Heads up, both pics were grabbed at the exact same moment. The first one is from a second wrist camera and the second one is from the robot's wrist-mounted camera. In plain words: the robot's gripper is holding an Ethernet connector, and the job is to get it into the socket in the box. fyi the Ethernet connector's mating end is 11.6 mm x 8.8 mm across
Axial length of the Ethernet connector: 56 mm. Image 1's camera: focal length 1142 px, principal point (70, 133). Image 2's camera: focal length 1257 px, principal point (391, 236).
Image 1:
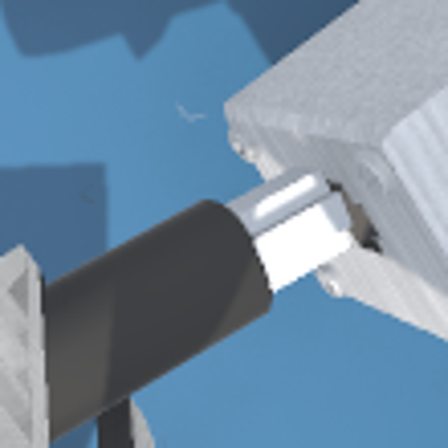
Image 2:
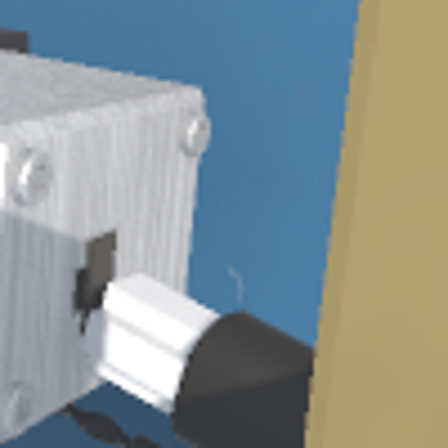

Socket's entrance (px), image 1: (350, 216)
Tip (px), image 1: (323, 205)
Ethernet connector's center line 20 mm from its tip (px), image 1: (206, 272)
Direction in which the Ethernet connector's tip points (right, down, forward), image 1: [0.85, -0.42, 0.33]
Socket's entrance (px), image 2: (99, 281)
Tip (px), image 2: (112, 318)
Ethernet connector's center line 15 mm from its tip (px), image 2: (208, 372)
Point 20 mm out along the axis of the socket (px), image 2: (245, 316)
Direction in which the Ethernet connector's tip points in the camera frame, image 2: [-0.85, -0.41, 0.33]
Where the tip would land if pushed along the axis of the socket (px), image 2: (93, 314)
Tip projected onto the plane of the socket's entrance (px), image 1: (338, 193)

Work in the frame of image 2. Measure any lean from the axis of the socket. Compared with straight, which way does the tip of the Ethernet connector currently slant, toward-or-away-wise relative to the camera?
Away from the camera

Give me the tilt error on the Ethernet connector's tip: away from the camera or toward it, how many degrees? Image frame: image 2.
Away from the camera, 3°

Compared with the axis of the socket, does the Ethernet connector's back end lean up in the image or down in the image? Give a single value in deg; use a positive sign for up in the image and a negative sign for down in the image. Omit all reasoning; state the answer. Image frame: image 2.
-13

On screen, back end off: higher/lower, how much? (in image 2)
Lower, 13°
